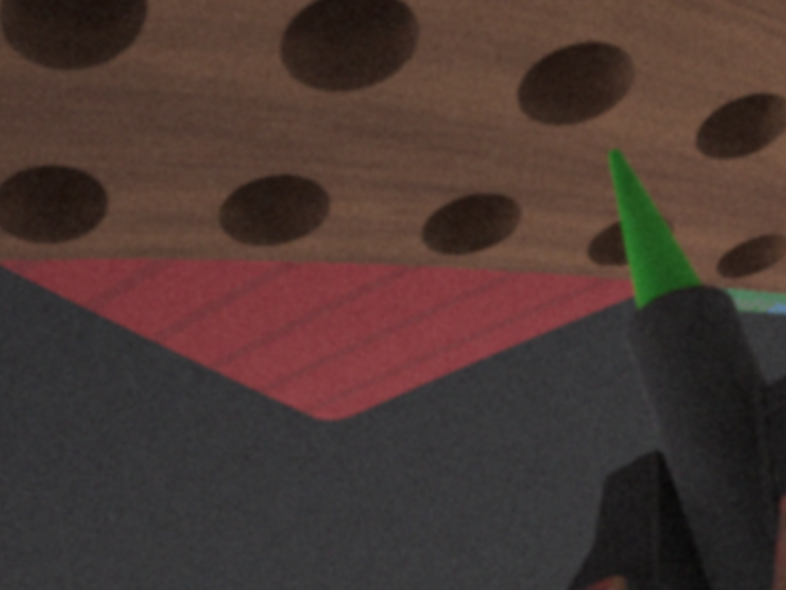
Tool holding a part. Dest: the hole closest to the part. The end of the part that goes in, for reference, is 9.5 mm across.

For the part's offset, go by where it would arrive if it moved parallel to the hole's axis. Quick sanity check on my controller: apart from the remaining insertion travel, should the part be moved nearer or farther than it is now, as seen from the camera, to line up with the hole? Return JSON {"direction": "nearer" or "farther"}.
{"direction": "nearer"}
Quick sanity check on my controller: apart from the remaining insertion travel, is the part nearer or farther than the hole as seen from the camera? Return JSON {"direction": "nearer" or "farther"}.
{"direction": "farther"}
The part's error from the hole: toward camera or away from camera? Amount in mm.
Away from camera, 7.9 mm.
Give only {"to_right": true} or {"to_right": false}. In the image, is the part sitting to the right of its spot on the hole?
{"to_right": true}
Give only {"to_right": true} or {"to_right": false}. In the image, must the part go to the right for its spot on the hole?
{"to_right": false}
